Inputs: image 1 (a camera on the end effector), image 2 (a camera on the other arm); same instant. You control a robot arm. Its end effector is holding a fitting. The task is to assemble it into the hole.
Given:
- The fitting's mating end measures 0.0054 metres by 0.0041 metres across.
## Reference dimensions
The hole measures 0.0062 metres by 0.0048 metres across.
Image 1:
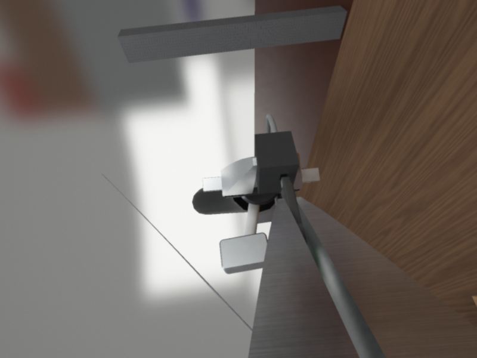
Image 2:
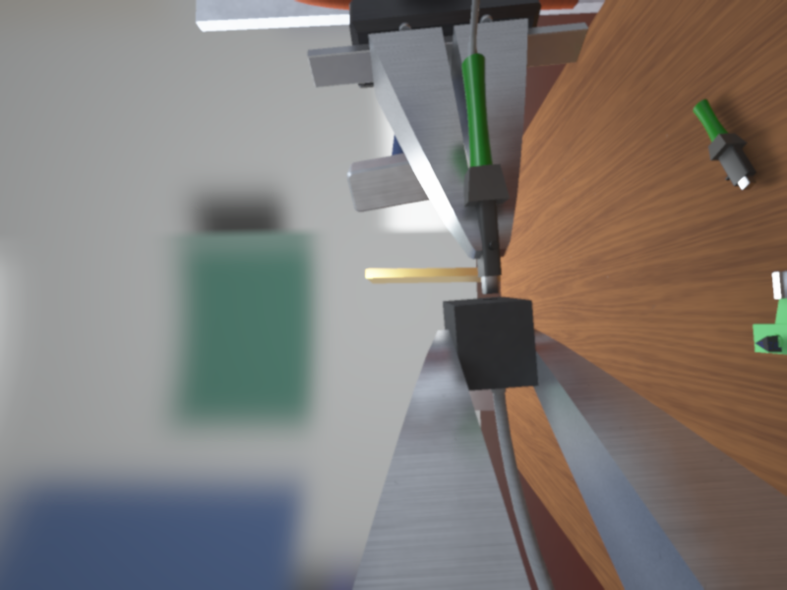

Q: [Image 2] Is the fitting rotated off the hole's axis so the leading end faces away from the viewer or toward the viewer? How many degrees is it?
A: 0°
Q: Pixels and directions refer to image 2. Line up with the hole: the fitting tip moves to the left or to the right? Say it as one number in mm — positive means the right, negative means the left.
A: 0.0
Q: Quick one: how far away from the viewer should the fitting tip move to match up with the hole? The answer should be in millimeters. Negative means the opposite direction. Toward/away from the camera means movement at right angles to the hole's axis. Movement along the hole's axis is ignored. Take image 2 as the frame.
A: -0.1
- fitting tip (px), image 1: [284, 179]
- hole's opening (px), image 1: [284, 176]
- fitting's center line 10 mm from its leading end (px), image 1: [288, 196]
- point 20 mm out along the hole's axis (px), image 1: [291, 211]
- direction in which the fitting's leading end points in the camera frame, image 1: [-0.07, -0.84, 0.53]
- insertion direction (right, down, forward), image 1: [-0.07, -0.84, 0.53]
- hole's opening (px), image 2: [491, 299]
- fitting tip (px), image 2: [490, 293]
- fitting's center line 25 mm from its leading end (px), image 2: [484, 211]
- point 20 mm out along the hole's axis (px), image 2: [486, 233]
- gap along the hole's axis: 1.7 mm
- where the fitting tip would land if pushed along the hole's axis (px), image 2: [491, 299]
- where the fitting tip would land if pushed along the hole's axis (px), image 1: [284, 176]
